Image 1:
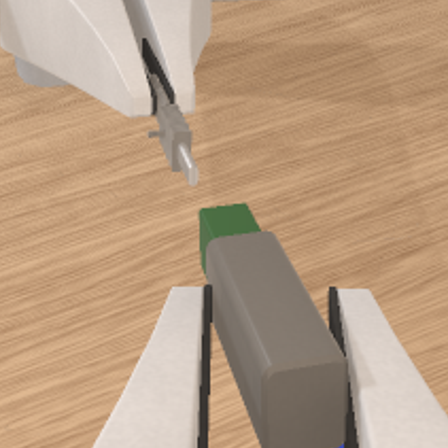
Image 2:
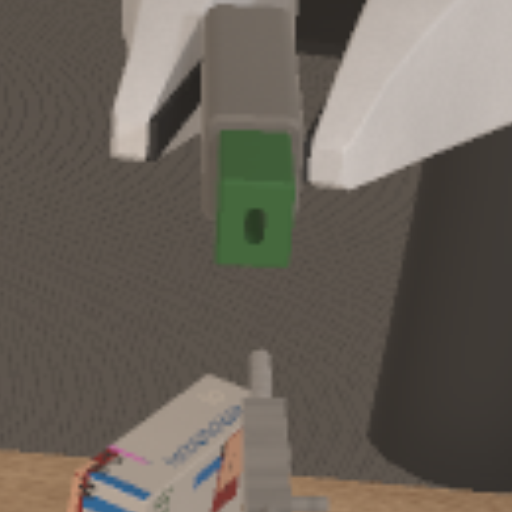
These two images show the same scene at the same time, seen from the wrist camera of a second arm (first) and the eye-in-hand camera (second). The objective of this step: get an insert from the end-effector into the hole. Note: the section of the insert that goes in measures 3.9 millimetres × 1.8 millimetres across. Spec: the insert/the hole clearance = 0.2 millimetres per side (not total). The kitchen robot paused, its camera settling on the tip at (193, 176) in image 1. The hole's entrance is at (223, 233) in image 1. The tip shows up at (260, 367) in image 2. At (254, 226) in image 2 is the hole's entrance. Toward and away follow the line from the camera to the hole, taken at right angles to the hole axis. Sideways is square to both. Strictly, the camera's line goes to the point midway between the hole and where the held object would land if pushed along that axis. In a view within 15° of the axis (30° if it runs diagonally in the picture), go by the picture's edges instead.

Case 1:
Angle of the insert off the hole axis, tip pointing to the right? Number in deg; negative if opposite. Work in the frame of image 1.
0.0

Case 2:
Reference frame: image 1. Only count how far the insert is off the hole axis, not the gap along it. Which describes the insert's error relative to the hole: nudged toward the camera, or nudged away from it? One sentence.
It's nudged away from the camera.

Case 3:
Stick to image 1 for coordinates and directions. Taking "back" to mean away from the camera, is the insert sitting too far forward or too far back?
too far back

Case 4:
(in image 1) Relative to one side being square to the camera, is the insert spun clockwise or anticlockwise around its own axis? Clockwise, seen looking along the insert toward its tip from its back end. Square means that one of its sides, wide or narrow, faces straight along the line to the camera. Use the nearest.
anticlockwise
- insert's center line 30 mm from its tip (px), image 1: (163, 112)
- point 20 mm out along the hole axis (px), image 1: (196, 177)
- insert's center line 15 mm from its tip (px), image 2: (265, 469)
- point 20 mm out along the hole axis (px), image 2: (260, 335)
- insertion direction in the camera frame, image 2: [0.00, -0.31, 0.95]
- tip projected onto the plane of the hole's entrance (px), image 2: (253, 237)
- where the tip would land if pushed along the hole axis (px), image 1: (223, 241)

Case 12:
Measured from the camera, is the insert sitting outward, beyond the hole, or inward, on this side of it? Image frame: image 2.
Outward

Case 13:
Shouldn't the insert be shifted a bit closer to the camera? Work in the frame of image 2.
Yes
